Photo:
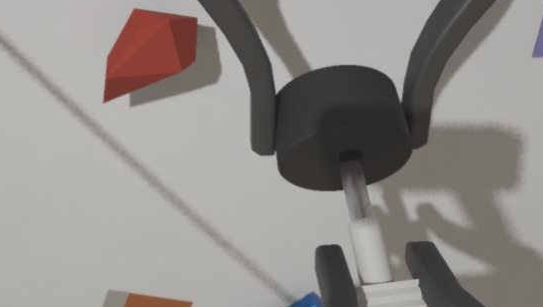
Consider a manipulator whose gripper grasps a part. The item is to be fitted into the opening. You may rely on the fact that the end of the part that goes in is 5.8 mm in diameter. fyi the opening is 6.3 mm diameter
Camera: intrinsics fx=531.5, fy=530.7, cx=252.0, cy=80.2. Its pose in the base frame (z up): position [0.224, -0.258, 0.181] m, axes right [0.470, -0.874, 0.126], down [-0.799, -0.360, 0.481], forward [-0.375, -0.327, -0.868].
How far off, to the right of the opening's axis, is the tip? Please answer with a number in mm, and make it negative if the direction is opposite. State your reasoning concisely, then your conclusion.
Tip at [349, 164], opening at [350, 155]
Gap along the axis ≈ 1.6 mm
Pushed straight in, it lands at [348, 158]
Its miss has a component of 2.6 px left
Scale that way ≈ 3.84 px/mm
Offset = 2.6 / 3.84 = 0.7 mm
Answer: -0.7

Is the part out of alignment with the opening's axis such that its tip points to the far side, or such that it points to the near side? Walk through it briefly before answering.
If it were straight, the part would be seen about 63° from end-on
It's seen about 70° from end-on
Its tail end leans 70 - 63 = 7° to the far side, so its tip points to the near side
Answer: near side

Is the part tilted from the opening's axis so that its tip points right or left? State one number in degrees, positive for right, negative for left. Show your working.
Tip at [349, 164]
30 mm back along its center line: [377, 283]
If it were straight, that would be at [373, 280]
The difference has a component of 2.6 px right
At about 4.38 px/mm, that's 2.6 / 4.38 = 0.6 mm
Its tail end leans asin(0.6 / 30) = 1° that way, so its tip points left
Answer: -1

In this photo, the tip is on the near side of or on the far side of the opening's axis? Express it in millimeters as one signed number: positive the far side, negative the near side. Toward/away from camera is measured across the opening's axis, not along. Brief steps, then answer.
Tip at [349, 164], opening at [350, 155]
Gap along the axis ≈ 1.6 mm
Pushed straight in, it lands at [348, 158]
Its miss has a component of 2.5 px to the far side
Scale that way ≈ 1.81 px/mm
Offset = 2.5 / 1.81 = 1.4 mm
Answer: 1.4

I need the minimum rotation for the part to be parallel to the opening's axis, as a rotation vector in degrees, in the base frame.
[-5, 4, -1]

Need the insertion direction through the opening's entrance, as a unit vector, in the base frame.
[0.37, 0.15, -0.92]

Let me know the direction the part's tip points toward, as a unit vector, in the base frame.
[0.43, 0.24, -0.87]

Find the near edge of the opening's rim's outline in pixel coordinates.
[349, 150]

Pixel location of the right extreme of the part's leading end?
[358, 162]

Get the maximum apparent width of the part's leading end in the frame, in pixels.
18

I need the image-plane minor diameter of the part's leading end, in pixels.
6

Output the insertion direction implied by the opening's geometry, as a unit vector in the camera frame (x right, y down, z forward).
[-0.07, -0.79, 0.61]
